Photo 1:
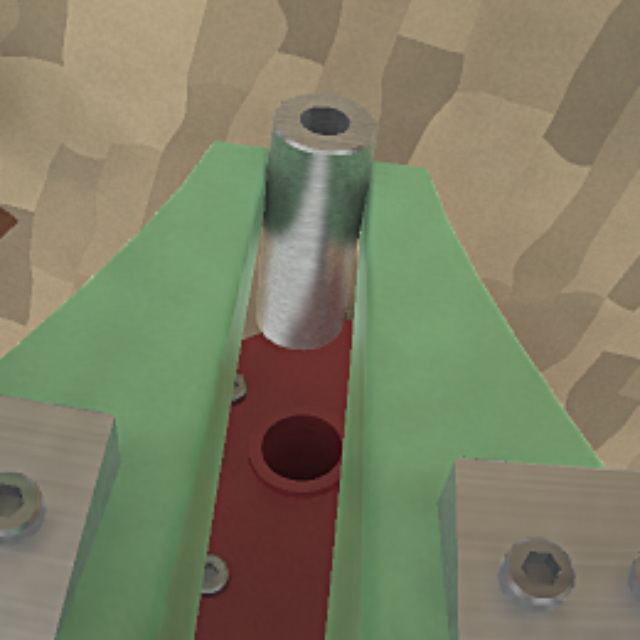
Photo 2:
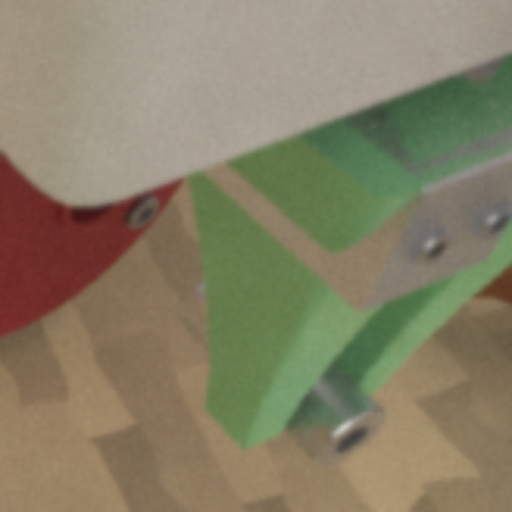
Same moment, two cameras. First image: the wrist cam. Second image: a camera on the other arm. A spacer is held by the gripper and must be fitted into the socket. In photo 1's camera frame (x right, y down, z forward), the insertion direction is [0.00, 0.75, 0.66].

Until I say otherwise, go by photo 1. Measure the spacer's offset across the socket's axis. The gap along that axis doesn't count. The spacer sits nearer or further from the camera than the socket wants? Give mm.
Further, 3.1 mm.

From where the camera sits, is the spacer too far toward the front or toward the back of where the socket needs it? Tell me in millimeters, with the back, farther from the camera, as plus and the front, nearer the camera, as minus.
+3.1 mm
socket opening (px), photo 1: (301, 447)
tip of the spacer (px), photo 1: (299, 316)
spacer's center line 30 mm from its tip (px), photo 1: (324, 126)
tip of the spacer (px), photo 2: (209, 299)
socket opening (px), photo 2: (100, 194)
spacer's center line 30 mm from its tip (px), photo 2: (348, 435)
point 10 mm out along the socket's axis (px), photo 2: (142, 228)
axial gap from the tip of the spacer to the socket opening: 25.4 mm
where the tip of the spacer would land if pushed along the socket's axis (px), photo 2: (98, 207)
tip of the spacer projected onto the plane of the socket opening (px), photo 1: (301, 430)

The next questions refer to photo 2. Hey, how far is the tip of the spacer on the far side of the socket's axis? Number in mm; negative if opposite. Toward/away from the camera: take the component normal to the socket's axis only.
2.5

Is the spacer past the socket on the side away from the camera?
Yes
